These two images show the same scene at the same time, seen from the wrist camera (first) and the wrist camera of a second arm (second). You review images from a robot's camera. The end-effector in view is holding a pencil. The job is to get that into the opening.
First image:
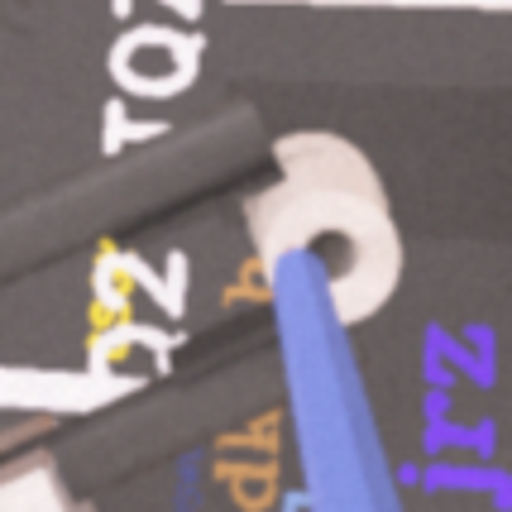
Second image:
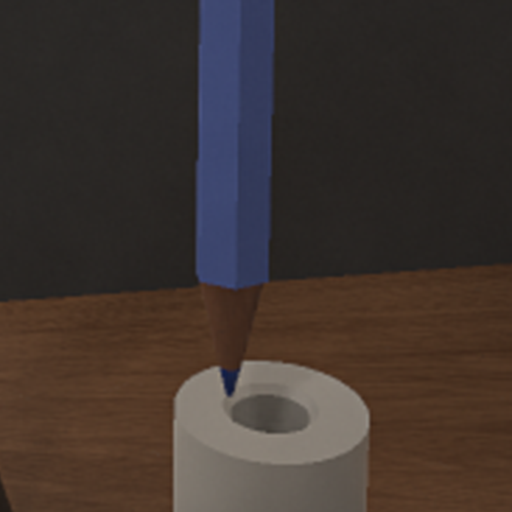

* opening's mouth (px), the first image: (331, 257)
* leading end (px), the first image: (291, 247)
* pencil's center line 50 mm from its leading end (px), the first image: (322, 374)
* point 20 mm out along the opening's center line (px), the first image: (346, 299)
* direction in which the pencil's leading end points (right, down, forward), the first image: [0.01, -0.04, 1.00]
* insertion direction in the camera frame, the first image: [0.01, -0.04, 1.00]
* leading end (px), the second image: (229, 394)
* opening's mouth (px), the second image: (270, 406)
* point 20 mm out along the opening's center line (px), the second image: (274, 219)
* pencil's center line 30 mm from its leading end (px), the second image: (234, 89)
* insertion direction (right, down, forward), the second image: [-0.01, 0.99, 0.11]
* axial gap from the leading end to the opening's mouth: 3.9 mm
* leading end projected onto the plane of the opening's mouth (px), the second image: (228, 432)
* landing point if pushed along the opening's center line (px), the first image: (289, 240)
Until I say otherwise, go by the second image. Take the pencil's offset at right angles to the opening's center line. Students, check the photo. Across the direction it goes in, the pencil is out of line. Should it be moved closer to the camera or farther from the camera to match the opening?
Farther
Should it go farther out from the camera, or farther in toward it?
Farther out from the camera, 5.4 mm.
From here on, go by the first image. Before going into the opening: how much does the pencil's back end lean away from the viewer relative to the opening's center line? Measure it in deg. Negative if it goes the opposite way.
0
